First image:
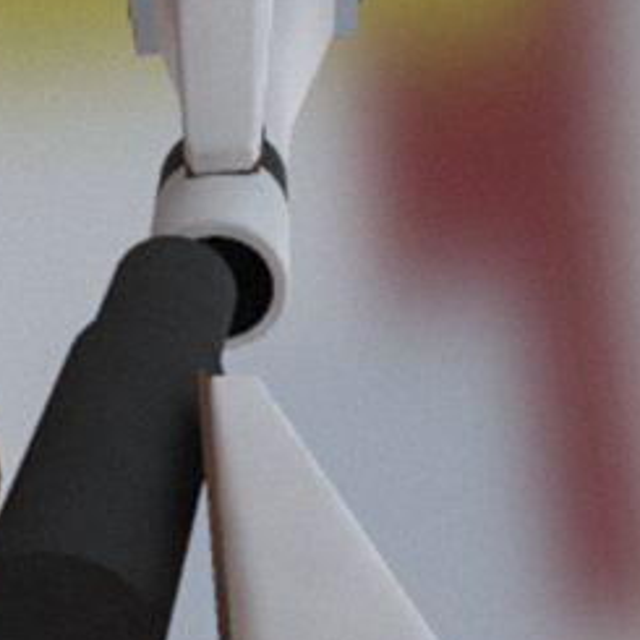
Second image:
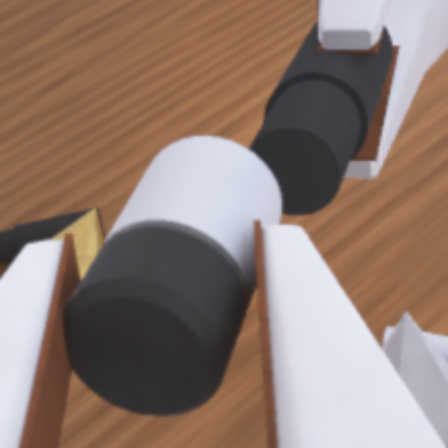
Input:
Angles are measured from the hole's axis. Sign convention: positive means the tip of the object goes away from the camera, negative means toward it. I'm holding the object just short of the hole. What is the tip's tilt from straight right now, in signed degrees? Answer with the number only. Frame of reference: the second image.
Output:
-5
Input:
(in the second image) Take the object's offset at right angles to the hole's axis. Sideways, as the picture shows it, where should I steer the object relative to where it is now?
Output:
Further left
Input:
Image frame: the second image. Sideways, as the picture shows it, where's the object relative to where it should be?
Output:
Too far right
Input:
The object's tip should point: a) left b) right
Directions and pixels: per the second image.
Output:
b
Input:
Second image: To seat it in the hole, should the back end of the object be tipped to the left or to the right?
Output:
left
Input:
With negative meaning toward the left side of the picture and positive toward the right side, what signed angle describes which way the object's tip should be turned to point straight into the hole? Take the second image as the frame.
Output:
+2°
